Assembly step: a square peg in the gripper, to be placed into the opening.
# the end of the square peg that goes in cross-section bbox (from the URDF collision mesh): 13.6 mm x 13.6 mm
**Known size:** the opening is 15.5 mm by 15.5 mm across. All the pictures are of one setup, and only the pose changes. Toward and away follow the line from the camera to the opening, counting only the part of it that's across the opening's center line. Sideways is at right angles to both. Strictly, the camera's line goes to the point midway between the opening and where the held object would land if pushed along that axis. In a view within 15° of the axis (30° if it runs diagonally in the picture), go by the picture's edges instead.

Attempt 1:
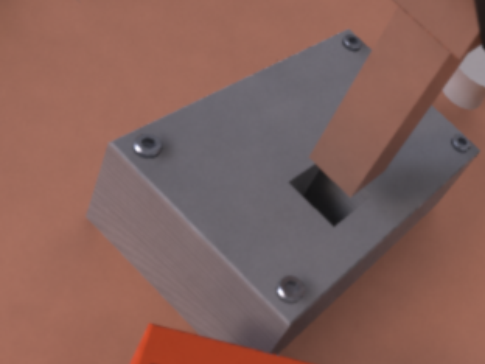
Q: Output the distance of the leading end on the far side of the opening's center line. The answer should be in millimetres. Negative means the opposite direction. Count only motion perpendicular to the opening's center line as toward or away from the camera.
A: 0.0
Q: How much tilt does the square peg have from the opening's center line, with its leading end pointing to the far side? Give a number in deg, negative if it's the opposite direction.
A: 0.0
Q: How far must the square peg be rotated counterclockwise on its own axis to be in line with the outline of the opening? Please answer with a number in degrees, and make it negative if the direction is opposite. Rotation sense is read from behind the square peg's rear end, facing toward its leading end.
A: 0.0
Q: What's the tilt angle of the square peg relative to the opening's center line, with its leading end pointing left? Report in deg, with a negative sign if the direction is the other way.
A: 0.0

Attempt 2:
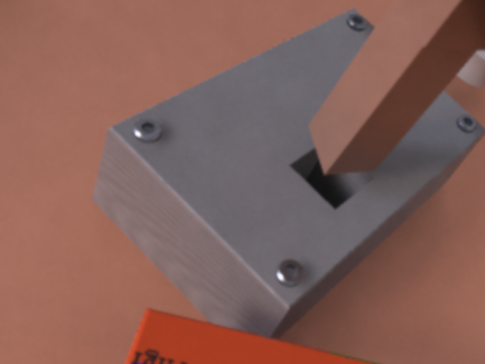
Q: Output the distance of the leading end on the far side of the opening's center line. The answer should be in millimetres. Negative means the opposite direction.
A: 1.7
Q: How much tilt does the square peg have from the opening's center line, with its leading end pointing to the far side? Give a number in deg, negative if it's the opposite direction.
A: 1.1
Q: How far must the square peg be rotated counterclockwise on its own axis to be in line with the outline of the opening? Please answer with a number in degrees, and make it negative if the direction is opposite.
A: 28.6
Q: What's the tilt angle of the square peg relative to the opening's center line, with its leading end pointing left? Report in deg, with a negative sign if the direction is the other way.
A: 4.3

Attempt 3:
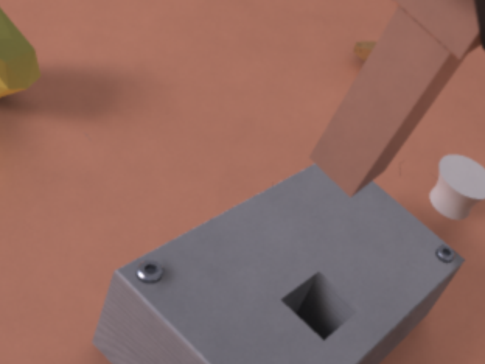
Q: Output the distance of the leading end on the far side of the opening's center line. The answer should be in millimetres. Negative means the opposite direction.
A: 4.3
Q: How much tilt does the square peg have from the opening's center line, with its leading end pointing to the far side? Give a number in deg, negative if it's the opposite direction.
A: 7.3
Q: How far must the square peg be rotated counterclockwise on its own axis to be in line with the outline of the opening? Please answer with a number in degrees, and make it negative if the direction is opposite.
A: -2.7
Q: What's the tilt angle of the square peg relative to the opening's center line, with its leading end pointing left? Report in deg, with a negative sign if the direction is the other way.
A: 4.6

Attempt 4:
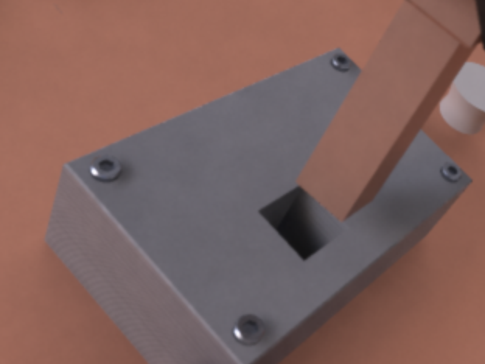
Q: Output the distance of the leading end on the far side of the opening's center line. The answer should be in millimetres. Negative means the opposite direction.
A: 2.4
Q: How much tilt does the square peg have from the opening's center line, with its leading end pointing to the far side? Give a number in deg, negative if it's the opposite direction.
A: -12.6
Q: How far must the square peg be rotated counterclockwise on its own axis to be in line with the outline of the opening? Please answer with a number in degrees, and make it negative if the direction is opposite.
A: -2.8

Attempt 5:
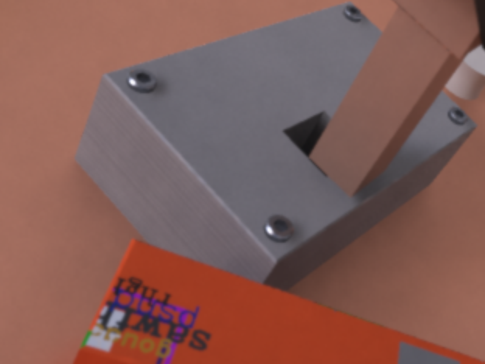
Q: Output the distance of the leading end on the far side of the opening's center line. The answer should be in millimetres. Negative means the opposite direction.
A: -4.4
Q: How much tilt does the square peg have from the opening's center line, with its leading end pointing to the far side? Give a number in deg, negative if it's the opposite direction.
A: 3.1
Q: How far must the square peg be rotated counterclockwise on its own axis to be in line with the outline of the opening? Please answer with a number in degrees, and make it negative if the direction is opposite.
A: -2.9
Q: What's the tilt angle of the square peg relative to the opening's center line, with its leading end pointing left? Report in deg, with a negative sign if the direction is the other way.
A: -0.9

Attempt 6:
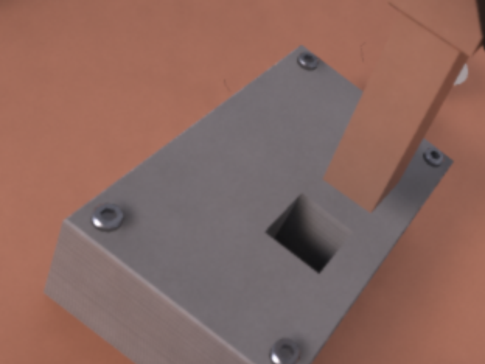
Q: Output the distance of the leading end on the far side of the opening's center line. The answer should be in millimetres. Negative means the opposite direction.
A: 11.0
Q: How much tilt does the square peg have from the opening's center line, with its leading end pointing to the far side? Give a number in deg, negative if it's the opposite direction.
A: -2.5
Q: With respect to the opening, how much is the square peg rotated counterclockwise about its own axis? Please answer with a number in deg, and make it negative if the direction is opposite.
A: -2.3
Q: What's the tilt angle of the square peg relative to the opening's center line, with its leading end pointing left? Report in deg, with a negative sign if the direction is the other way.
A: -5.3

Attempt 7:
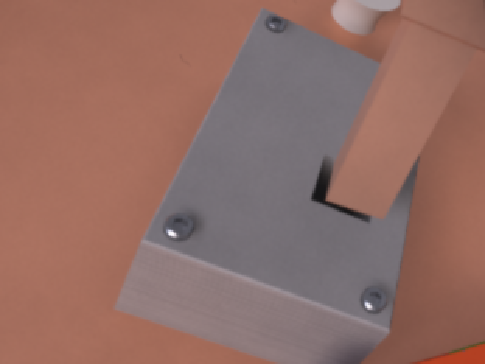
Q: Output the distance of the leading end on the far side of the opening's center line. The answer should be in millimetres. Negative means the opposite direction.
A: -9.3
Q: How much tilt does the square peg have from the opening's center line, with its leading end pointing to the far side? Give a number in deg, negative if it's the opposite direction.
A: -6.9
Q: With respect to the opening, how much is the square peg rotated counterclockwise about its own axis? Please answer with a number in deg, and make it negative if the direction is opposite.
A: 0.7
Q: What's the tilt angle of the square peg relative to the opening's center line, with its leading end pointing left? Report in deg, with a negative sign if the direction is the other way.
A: -6.1

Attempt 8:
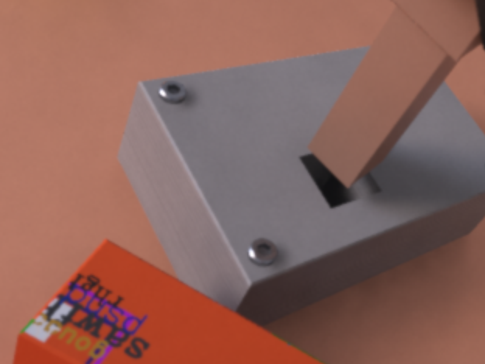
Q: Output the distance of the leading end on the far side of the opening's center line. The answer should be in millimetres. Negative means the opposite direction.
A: 1.6
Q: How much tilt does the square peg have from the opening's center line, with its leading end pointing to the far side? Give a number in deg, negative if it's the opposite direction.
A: 1.5
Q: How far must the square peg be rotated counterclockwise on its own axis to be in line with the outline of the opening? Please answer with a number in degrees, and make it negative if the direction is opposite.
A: -16.9
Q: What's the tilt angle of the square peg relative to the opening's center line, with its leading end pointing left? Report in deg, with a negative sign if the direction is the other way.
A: 2.3
